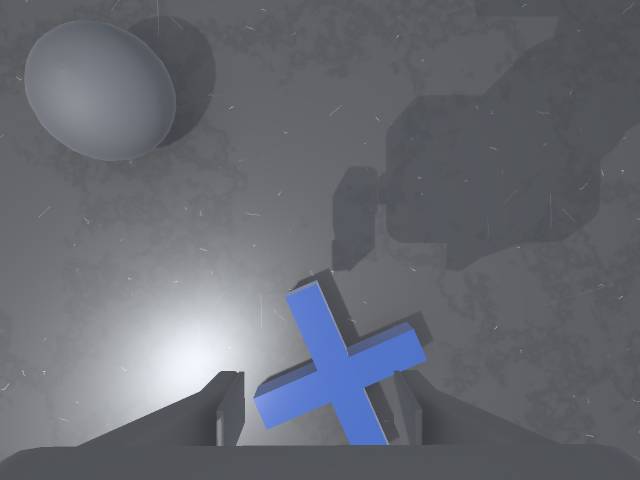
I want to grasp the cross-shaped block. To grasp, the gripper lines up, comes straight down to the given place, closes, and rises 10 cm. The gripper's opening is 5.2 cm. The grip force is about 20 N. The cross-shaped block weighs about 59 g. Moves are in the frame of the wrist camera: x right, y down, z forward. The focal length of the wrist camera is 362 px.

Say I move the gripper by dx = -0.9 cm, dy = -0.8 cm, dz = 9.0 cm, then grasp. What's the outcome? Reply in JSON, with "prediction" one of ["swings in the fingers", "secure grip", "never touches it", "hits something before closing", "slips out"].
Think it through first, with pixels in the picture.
Open fingertips: (261, 317) and (348, 317)
Their height above the table: 0.8 cm
Way in: clear.
The fingers overlap it by 0.9 cm from their tips.
Width at the pads: 3.0 cm
Once gripped, the pads press on it head-on.
Weight: about 59 g
Center of mass: (339, 373), 3.7 cm horizontally from the middle of where it's gripped
The pads can hold that.
Answer: {"prediction": "secure grip"}
